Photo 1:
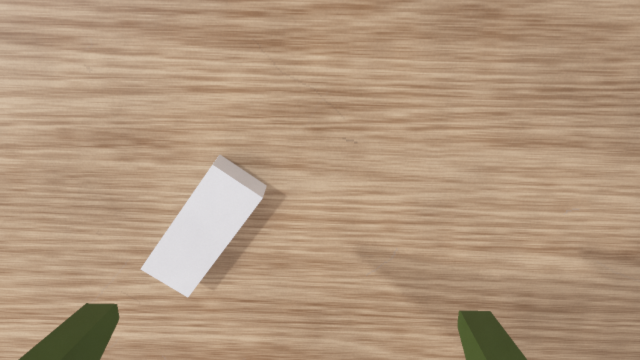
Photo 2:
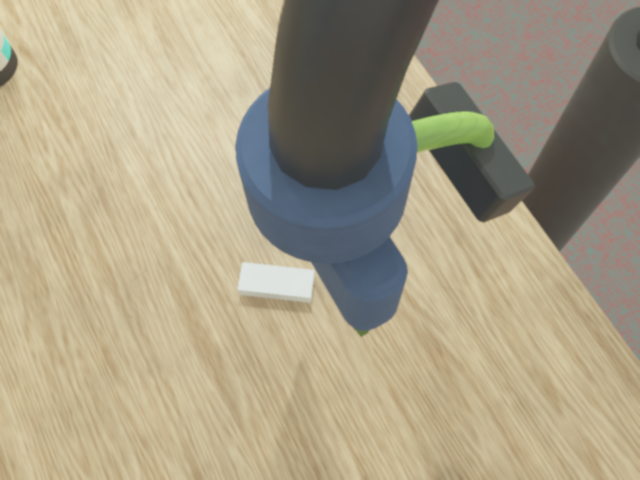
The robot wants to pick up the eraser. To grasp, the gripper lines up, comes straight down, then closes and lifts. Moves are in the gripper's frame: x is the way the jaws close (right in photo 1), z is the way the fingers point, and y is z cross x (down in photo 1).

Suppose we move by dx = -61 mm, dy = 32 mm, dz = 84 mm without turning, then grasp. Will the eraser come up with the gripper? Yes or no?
Yes

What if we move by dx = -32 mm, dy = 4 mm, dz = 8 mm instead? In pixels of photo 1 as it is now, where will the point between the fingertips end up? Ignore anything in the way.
(158, 304)
